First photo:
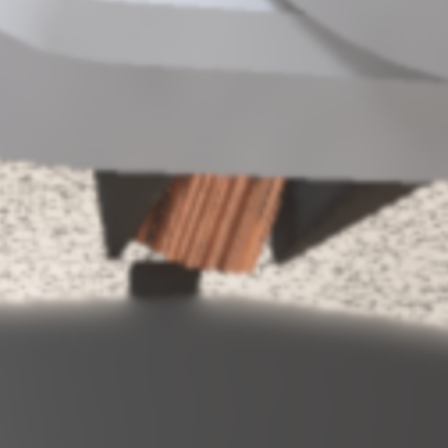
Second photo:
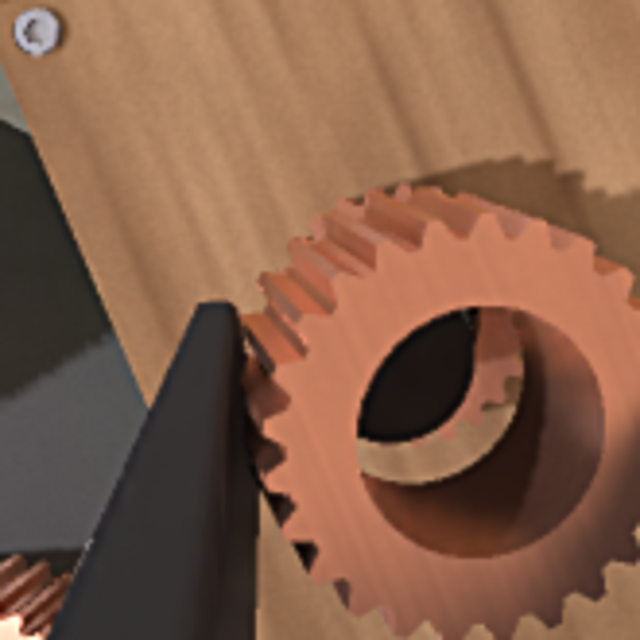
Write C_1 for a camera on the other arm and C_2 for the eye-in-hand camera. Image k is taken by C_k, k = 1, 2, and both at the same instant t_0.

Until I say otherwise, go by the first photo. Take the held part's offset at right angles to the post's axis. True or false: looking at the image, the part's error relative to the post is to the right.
True

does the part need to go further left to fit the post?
yes

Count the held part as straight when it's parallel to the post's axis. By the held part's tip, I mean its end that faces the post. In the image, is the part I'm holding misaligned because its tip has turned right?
No

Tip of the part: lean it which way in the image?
Right

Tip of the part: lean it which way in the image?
Right
